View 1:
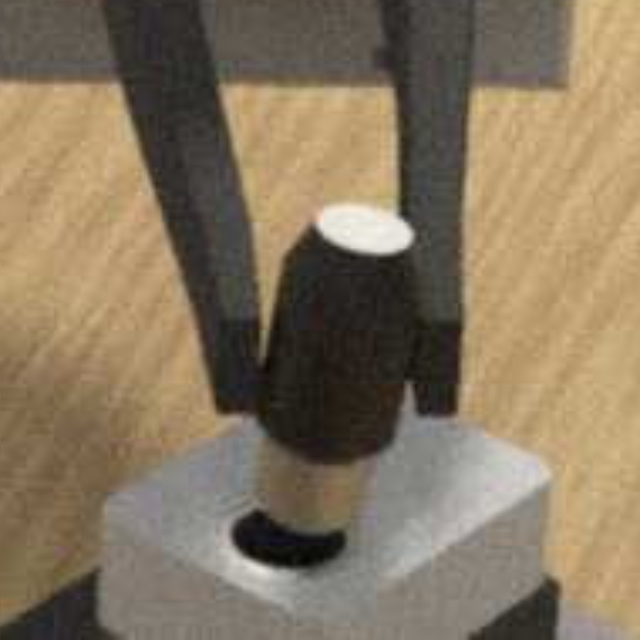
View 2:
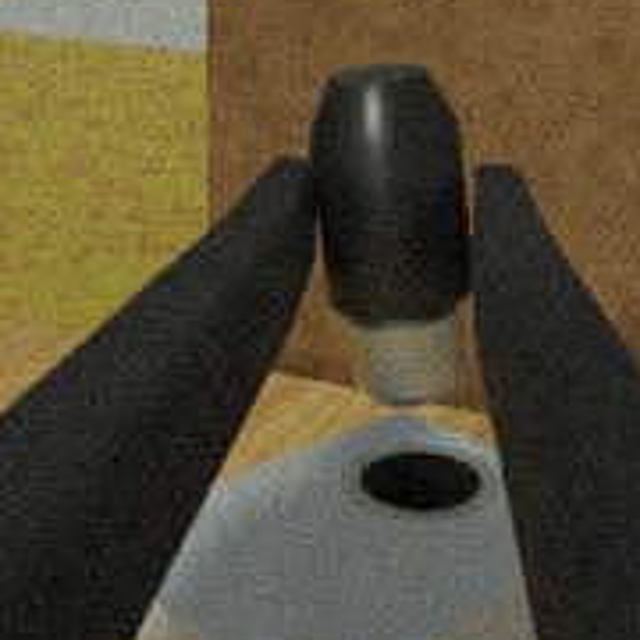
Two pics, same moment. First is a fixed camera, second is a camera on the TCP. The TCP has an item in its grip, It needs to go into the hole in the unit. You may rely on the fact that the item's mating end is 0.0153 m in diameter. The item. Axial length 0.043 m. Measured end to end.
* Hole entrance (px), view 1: [288, 537]
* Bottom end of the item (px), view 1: [306, 512]
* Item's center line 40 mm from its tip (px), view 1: [360, 247]
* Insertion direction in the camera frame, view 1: [-0.04, 0.91, 0.40]
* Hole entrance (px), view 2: [420, 480]
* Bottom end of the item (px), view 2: [412, 389]
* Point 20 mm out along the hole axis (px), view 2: [424, 334]
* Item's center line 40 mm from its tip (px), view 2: [379, 95]
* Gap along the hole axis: 9 mm
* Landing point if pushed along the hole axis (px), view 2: [410, 451]
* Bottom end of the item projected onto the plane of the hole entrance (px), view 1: [303, 570]
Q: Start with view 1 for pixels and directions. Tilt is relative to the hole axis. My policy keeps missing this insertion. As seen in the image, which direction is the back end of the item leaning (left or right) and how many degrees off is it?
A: Right, 7 degrees
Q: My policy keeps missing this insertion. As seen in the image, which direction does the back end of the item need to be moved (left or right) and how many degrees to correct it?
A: Left, 7 degrees
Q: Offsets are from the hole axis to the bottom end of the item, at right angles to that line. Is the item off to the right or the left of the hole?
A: It's off to the right.
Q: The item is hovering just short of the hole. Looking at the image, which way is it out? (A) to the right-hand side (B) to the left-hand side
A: A
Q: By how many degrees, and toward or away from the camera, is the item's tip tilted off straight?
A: 2 degrees, toward the camera.
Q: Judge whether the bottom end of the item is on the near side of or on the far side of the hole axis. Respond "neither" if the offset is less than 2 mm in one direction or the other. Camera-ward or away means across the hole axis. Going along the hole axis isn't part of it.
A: Near side
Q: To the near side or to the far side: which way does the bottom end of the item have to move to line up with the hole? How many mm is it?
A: Far side, 8 mm
